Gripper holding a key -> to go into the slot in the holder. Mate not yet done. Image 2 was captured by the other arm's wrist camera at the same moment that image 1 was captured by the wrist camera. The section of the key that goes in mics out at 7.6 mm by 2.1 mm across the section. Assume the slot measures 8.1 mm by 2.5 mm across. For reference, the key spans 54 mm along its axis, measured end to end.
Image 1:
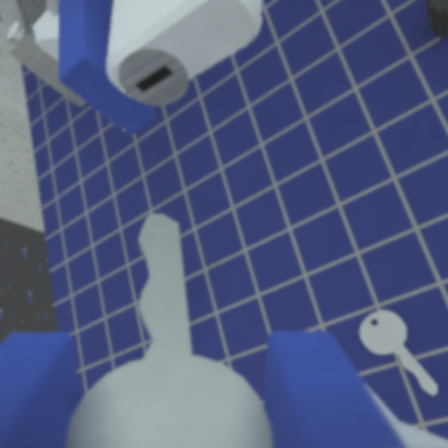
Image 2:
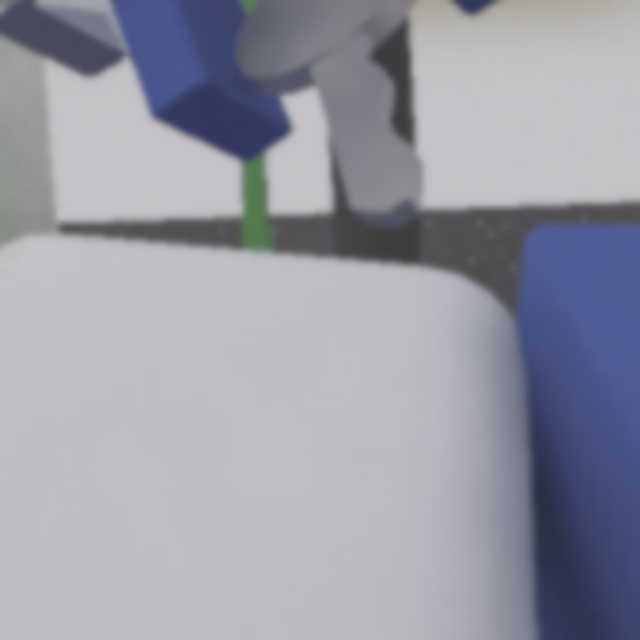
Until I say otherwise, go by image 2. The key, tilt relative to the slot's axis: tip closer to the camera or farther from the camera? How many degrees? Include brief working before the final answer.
Tip at [402, 212]
30 mm back along its center line: [344, 50]
If it were straight, that would be at [426, 104]
The difference has a component of 40.8 px closer to the camera
At about 9.16 px/mm, that's 40.8 / 9.16 = 4.5 mm
Its rear end leans asin(4.5 / 30) = 9° that way, so its tip points farther from the camera
Answer: 9 deg farther
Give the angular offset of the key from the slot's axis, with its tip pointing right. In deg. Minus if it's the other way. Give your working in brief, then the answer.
Tip at [402, 212]
30 mm back along its center line: [344, 50]
If it were straight, that would be at [426, 104]
The difference has a component of 90.6 px left
At about 9.49 px/mm, that's 90.6 / 9.49 = 9.5 mm
Its rear end leans asin(9.5 / 30) = 18° that way, so its tip points right
Answer: 18
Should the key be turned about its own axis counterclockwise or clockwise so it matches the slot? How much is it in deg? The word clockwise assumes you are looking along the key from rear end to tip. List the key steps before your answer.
Across its tip, its midline runs from [391, 220] to [414, 205]
Matched to the slot, that would run from [389, 213] to [416, 211]
So it's rolled about 36° clockwise
Answer: 36 deg counterclockwise
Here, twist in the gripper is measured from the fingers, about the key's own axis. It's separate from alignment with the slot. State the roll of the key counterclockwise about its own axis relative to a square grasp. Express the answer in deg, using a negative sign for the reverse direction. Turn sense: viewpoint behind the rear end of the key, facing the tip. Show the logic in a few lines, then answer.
Across its tip, its midline runs from [391, 220] to [414, 205]
Square in the fingers, that would run from [391, 220] to [414, 204]
So it's rolled about 1° counterclockwise
Answer: 1
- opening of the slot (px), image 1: [153, 79]
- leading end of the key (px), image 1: [155, 218]
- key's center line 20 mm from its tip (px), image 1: [161, 307]
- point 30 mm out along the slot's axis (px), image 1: [144, 214]
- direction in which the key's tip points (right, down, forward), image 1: [-0.10, -0.78, 0.62]
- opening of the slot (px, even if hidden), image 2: [370, 381]
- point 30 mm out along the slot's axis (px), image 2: [411, 187]
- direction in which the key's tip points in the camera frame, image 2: [0.09, 0.53, -0.84]
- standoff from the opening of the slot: 29.9 mm
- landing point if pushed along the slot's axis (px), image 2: [358, 414]
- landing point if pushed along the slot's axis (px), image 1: [163, 85]
